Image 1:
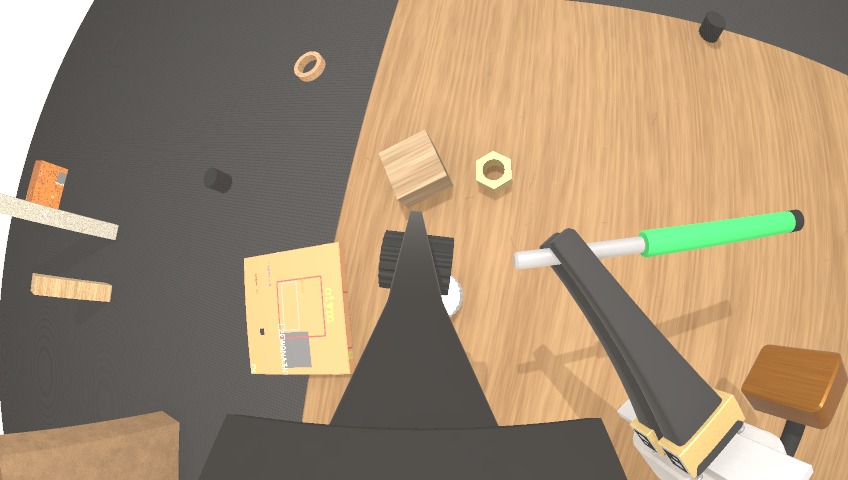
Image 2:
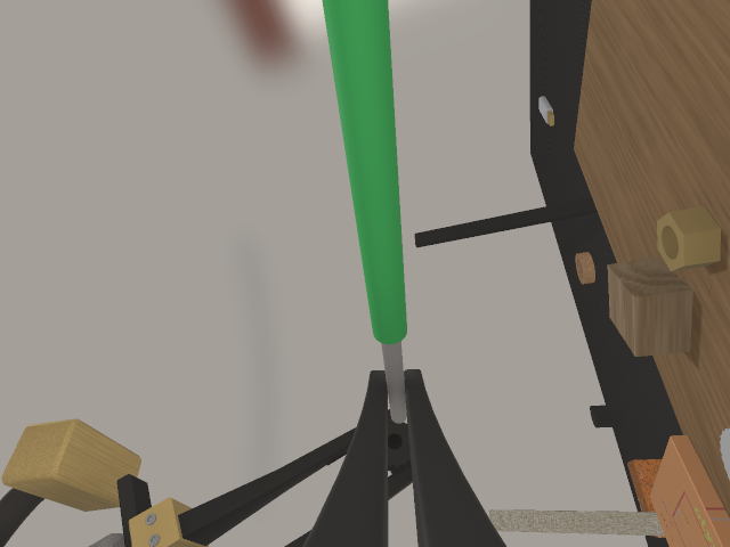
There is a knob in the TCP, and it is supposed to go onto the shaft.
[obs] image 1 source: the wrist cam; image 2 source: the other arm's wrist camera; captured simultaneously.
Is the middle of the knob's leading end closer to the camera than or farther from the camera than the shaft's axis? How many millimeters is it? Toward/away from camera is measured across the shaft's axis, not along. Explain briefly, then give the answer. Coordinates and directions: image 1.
Image 1: leading end at [450, 266], shaft at [514, 261]
Image 2: leading end at [394, 441], shaft at [399, 416]
Let g be the gap along the axis, d the offset away from image 1's camera, and s the offset downward in image 1
s ≈ -0.7 mm
In image 1 it looks 22.1 mm out along the axis: 0.98 g + 0.2 d = 22.1
In image 2 it looks -3.1 mm across the axis (right is positive): 1.0 d - 0.02 s = -3.1
Solving: g = 23.2 mm, d = -3.1 mm
Final answer: closer, 3.1 mm

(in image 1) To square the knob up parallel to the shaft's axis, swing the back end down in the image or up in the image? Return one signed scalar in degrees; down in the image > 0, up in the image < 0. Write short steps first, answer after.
Leading end at [450, 266]
20 mm back along its center line: [393, 260]
If it were straight, that would be at [393, 272]
The difference has a component of 12.8 px up in the image
At about 2.86 px/mm, that's 12.8 / 2.86 = 4.5 mm
Its back end leans asin(4.5 / 20) = 13° that way, so its leading end points down in the image
Final answer: 13
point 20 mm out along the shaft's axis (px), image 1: [459, 267]
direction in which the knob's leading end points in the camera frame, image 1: [0.99, 0.11, -0.04]
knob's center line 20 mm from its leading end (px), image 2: [396, 450]
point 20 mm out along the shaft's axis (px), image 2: [401, 439]
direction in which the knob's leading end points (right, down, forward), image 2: [-0.11, -0.57, -0.82]
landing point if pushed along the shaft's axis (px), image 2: [391, 415]
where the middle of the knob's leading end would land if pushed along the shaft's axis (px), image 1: [515, 259]
